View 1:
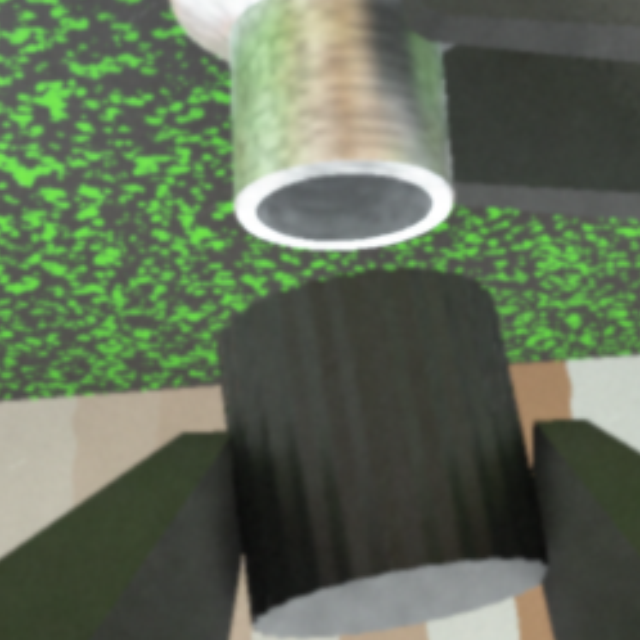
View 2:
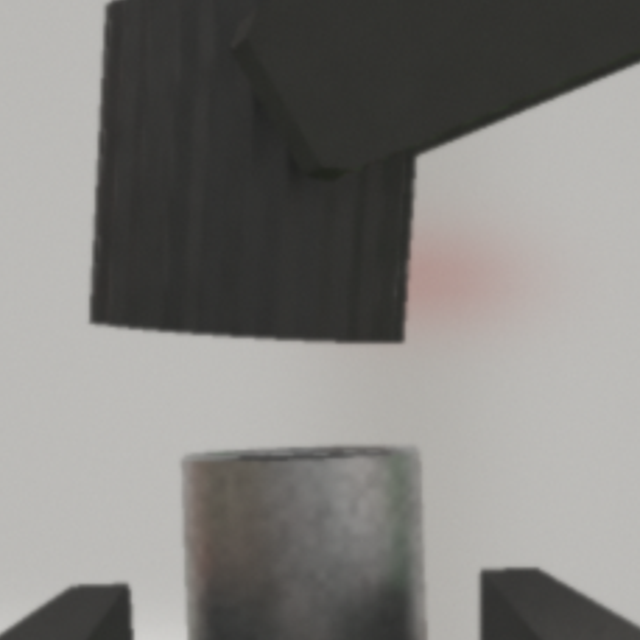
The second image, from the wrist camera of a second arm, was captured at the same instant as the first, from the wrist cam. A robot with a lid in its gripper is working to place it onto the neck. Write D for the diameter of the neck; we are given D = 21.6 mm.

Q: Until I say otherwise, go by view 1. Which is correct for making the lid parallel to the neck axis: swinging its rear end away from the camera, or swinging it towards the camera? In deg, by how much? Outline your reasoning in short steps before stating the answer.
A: If it were straight, the lid would be seen about 72° from end-on
It's seen about 69° from end-on
Its rear end leans 72 - 69 = 3° towards the camera, so its leading end points away from the camera
Answer: Away, 3°
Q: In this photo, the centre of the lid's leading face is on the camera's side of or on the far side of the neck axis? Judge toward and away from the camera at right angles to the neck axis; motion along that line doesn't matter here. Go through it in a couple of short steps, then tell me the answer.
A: View 1: leading end at (356, 328), neck at (345, 210)
View 2: leading end at (247, 332), neck at (300, 450)
Let g be the gap along the axis, d the offset away from view 1's camera, and s the offset to the right in view 1
s ≈ 0.5 mm
In view 1 it looks 11.7 mm out along the axis: 0.92 g + 0.38 d = 11.7
In view 2 it looks -4.3 mm across the axis (right is positive): -0.95 d + 0.32 s = -4.3
Solving: g = 10.8 mm, d = 4.7 mm
Answer: Far side
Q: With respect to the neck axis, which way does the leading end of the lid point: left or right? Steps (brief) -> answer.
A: Leading end at (356, 328)
20 mm back along its center line: (391, 525)
If it were straight, that would be at (368, 531)
The difference has a component of 22.9 px right
At about 10.75 px/mm, that's 22.9 / 10.75 = 2.1 mm
Its rear end leans asin(2.1 / 20) = 6° that way, so its leading end points left
Answer: Left
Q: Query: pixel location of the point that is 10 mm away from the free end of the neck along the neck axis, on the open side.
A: (350, 306)
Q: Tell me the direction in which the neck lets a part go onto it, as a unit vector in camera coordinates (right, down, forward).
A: [-0.08, -0.93, 0.35]
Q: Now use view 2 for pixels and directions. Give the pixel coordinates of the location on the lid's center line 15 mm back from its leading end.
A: (258, 161)
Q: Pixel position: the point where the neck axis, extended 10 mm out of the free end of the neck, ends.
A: (297, 339)
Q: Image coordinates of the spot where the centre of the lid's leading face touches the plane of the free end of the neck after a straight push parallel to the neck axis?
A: (252, 452)
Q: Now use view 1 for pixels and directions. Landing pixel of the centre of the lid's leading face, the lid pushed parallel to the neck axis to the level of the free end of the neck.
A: (351, 227)
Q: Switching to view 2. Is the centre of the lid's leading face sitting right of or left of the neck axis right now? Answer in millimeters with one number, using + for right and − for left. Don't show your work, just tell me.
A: -4.4
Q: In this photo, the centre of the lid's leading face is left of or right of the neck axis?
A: Left
